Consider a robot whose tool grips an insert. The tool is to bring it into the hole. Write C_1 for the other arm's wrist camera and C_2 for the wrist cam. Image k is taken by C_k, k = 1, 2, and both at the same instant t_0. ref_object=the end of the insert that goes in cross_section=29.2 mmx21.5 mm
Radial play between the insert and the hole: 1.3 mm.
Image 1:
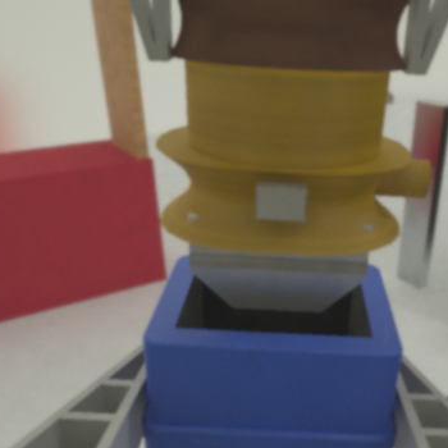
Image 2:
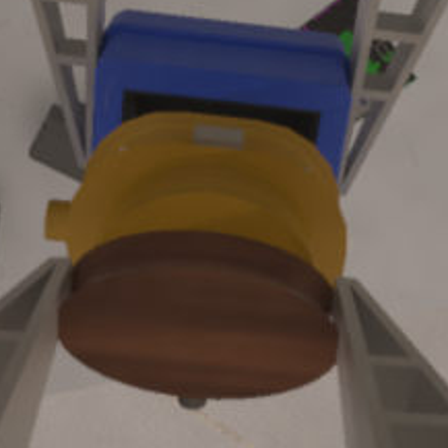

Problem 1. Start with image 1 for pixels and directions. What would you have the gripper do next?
It's lined up and straight, so slide it straight in.
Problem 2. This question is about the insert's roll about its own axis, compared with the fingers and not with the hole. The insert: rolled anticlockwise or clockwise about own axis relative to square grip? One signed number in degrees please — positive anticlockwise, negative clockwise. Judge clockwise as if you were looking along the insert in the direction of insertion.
-2.0
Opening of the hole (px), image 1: [276, 297]
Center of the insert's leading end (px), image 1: [277, 295]
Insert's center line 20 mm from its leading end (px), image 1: [282, 192]
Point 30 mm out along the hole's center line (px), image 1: [283, 134]
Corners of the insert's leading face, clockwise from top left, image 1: [238, 279], [318, 283], [320, 312], [233, 307]
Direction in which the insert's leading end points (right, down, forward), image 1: [-0.05, 0.86, 0.51]
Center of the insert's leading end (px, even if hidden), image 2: [213, 173]
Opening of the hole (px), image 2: [215, 170]
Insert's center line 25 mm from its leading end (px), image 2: [207, 240]
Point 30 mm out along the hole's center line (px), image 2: [208, 252]
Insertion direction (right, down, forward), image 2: [0.00, -0.47, 0.88]
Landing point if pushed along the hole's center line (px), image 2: [213, 173]
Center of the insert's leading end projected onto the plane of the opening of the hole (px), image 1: [277, 295]
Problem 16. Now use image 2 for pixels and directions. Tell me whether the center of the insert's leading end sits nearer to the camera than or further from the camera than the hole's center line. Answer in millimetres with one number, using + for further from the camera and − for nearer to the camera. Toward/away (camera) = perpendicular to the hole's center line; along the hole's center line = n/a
+0.6
